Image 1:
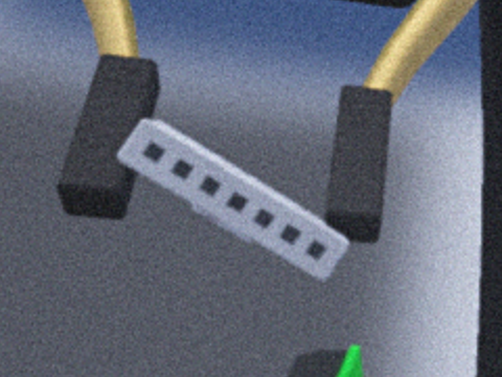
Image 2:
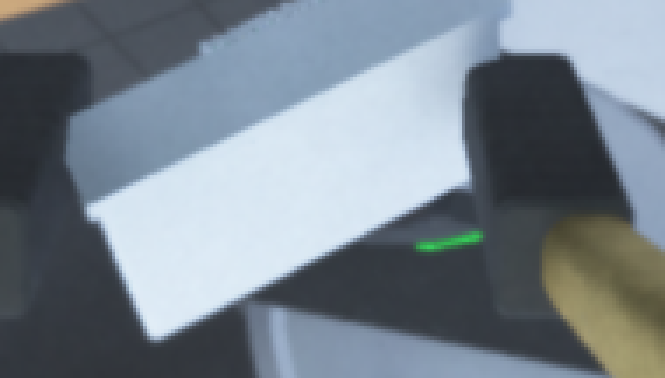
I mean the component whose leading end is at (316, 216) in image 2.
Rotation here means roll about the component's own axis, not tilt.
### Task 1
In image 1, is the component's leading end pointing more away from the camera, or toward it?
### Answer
Toward
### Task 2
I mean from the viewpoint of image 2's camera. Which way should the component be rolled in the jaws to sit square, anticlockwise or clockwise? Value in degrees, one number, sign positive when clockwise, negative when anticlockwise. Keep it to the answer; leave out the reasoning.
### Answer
27
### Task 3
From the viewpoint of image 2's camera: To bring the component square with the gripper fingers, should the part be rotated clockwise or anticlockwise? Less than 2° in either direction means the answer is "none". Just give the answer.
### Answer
Clockwise
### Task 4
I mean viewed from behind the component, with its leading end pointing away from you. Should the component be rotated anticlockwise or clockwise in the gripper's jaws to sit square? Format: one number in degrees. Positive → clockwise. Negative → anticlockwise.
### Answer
27
